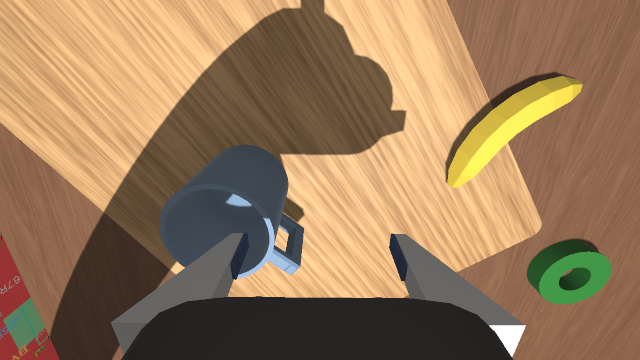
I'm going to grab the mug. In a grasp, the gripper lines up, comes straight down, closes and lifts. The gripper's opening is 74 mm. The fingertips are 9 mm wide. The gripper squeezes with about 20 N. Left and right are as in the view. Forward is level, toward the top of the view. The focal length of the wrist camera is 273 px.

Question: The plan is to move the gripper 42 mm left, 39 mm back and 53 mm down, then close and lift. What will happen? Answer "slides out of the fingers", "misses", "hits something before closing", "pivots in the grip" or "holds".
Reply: holds
